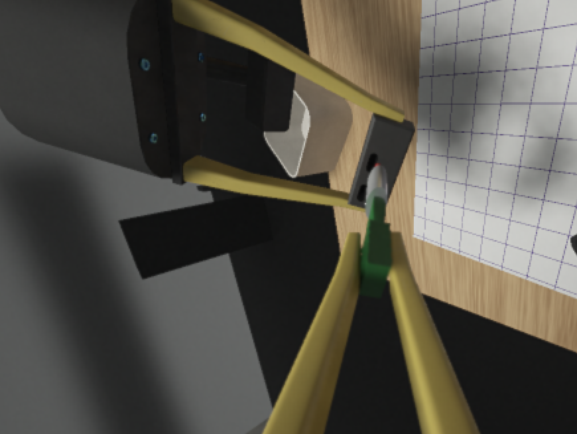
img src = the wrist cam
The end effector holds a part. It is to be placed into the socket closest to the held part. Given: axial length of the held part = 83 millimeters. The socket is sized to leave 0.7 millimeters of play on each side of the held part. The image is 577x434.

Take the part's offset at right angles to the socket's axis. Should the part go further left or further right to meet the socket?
left
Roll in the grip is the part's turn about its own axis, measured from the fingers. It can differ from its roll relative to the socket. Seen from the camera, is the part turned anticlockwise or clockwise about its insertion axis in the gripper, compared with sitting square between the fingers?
Clockwise
